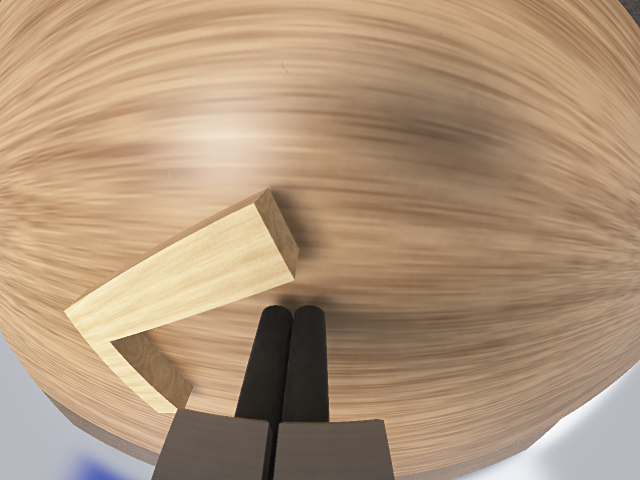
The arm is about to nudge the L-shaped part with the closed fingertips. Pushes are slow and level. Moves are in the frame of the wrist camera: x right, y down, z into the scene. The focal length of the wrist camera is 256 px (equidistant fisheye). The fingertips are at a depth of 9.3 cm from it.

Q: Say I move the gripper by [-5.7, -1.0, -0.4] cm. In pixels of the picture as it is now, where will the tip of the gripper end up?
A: [156, 295]

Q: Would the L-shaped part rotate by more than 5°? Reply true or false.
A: true
